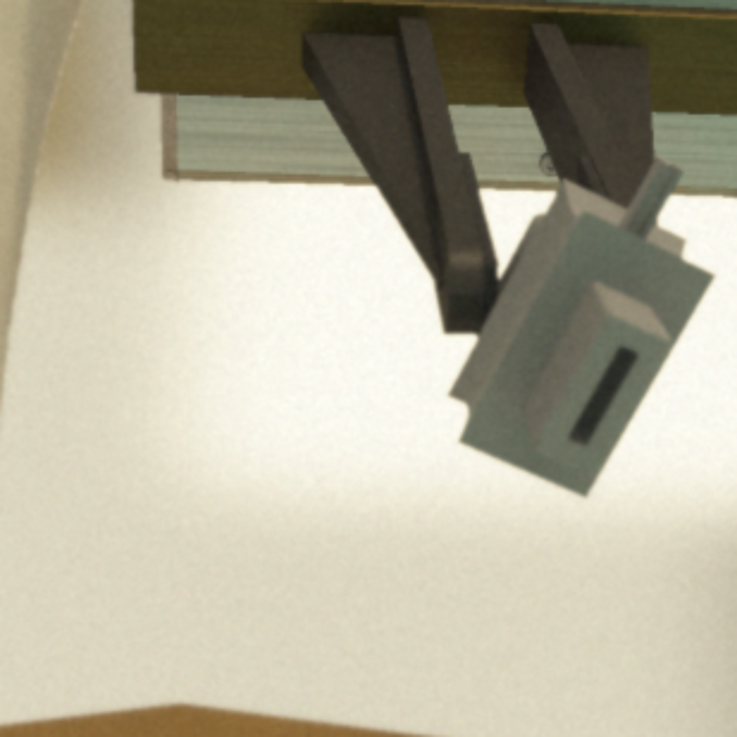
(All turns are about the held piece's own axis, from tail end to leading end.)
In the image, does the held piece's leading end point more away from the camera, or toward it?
Toward

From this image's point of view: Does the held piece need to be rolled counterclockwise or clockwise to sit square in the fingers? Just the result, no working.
Counterclockwise
